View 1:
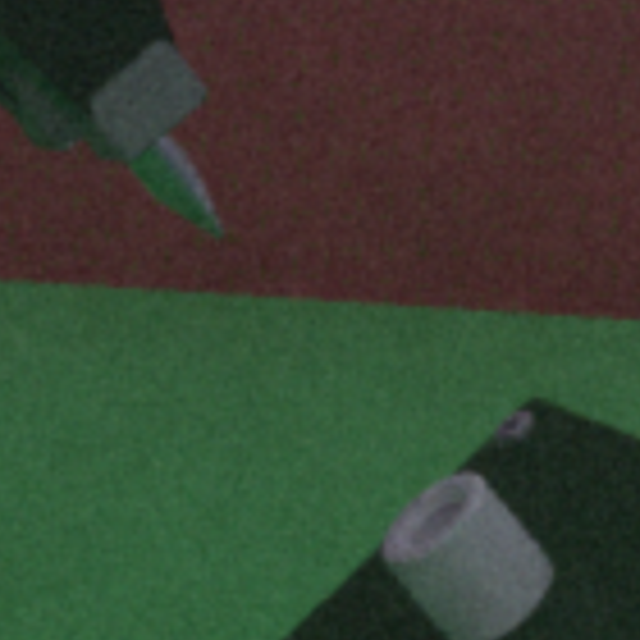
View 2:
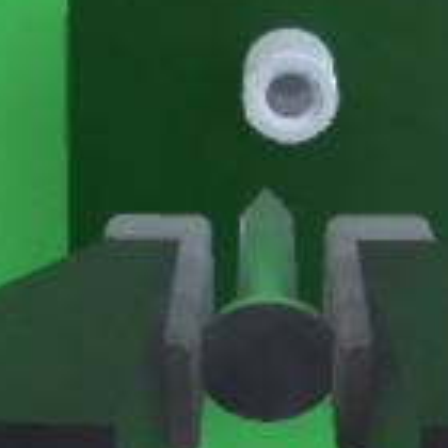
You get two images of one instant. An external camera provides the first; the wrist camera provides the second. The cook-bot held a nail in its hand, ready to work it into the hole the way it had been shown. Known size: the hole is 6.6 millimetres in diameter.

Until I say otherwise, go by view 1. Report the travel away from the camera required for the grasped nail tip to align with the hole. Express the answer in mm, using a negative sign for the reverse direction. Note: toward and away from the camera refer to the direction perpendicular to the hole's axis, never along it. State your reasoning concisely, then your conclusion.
View 1: tip at [222, 237], hole at [430, 516]
View 2: tip at [266, 191], hole at [290, 99]
Let g be the gap along the axis, d the offset away from view 1's camera, and s the offset to the right in view 1
s ≈ 1.7 mm
In view 1 it looks 34.2 mm out along the axis: 0.92 g + 0.39 d = 34.2
In view 2 it looks -2.9 mm across the axis (right is positive): -0.96 d + 0.28 s = -2.9
Solving: g = 35.7 mm, d = 3.5 mm
Answer: -3.5
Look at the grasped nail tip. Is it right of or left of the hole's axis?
right
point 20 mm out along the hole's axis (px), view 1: [310, 372]
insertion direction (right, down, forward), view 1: [0.62, 0.77, 0.18]
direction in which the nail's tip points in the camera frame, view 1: [0.62, 0.76, 0.19]
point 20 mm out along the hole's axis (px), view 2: [292, 156]
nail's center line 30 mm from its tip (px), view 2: [267, 347]
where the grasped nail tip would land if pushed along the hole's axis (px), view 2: [267, 81]
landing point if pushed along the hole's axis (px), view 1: [434, 495]
